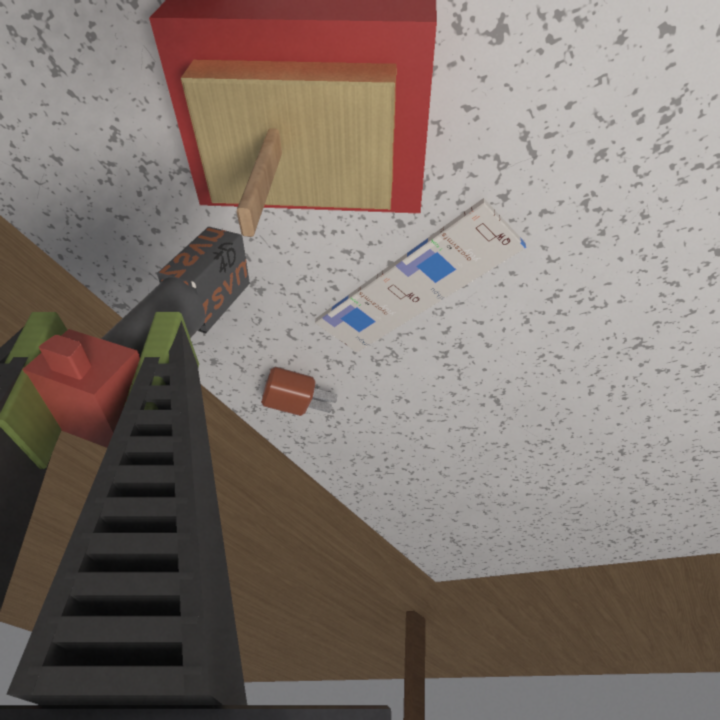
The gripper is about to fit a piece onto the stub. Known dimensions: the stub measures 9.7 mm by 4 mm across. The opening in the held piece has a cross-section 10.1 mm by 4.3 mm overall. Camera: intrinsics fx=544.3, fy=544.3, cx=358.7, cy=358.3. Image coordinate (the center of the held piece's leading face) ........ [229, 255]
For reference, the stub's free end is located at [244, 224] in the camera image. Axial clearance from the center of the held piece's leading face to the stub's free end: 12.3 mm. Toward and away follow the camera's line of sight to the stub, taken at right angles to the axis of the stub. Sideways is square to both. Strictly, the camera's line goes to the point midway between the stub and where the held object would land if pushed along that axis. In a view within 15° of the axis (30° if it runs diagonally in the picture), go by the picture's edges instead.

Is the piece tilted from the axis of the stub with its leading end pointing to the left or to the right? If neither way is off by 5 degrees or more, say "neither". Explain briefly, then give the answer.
Leading end at [229, 255]
50 mm back along its center line: [106, 381]
If it were straight, that would be at [174, 404]
The difference has a component of 72.3 px to the left
At about 4.99 px/mm, that's 72.3 / 4.99 = 14.5 mm
Its back end leans asin(14.5 / 50) = 17° that way, so its leading end points to the right
Answer: Right
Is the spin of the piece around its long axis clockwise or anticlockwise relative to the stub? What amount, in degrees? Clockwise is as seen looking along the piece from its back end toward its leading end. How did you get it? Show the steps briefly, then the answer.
Across its leading end, its midline runs from [212, 251] to [247, 260]
Matched to the stub, that would run from [212, 251] to [246, 260]
So it's rolled about 1° clockwise
Answer: 1 degree clockwise
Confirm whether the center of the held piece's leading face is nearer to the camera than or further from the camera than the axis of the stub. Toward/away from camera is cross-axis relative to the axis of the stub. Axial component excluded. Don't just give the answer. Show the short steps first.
Leading end at [229, 255], stub at [244, 224]
Gap along the axis ≈ 12.3 mm
Pushed straight on, it lands at [239, 228]
Its miss has a component of 5.4 px further from the camera
Scale that way ≈ 2.74 px/mm
Offset = 5.4 / 2.74 = 2.0 mm
Answer: Further
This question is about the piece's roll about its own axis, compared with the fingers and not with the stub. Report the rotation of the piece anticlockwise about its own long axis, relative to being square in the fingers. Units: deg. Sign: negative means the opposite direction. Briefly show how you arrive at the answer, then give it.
Across its leading end, its midline runs from [212, 251] to [247, 260]
Square in the fingers, that would run from [212, 251] to [246, 259]
So it's rolled about 1° clockwise
Answer: -1
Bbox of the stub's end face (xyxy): [239, 213, 249, 236]
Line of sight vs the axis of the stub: 39 degrees
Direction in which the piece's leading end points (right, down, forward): [0.36, -0.66, 0.66]
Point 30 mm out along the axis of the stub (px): [218, 296]
